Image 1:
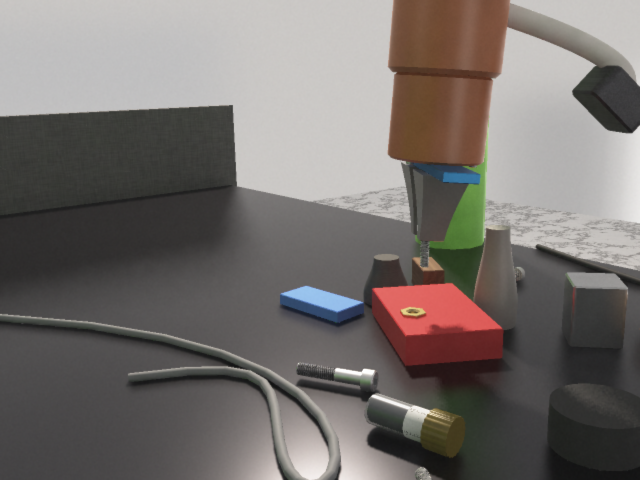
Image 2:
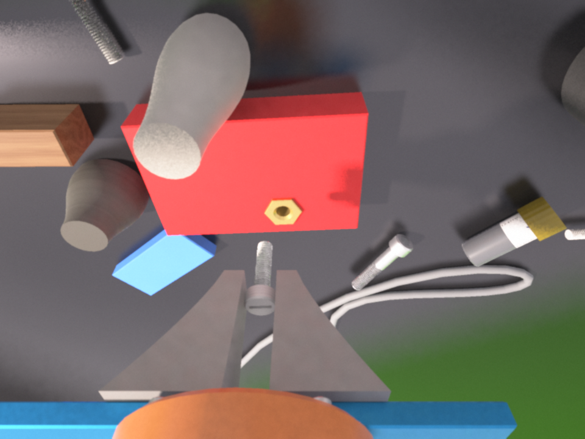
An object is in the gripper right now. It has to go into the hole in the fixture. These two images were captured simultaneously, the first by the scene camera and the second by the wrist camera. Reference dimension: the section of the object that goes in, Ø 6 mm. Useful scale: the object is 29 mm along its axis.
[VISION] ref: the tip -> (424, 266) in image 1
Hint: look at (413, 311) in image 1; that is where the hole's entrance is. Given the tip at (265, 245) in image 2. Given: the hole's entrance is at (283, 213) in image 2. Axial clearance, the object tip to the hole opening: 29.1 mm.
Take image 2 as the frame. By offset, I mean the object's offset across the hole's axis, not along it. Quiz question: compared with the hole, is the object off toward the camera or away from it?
Toward it
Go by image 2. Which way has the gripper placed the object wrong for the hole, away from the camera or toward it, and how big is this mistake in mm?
Toward the camera, 8.3 mm.
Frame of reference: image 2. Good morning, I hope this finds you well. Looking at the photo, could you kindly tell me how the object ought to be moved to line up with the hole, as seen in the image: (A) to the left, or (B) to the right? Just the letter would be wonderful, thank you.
B
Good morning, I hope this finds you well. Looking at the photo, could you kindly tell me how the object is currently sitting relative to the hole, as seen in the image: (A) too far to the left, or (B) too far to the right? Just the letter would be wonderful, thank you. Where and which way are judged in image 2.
A
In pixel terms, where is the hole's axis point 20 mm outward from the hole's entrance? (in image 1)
(413, 282)
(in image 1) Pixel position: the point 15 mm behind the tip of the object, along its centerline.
(425, 244)
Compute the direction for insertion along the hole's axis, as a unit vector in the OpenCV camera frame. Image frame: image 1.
[0.02, 0.97, 0.23]
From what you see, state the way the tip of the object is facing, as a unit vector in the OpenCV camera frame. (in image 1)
[0.00, 0.97, 0.23]
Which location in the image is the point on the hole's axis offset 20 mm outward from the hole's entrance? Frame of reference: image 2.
(282, 243)
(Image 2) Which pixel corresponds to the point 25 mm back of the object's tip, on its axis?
(261, 297)
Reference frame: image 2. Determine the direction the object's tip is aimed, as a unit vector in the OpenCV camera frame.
[0.00, -0.67, 0.75]
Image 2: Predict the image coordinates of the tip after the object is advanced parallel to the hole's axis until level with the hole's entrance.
(268, 199)
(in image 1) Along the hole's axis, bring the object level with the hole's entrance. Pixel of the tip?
(423, 307)
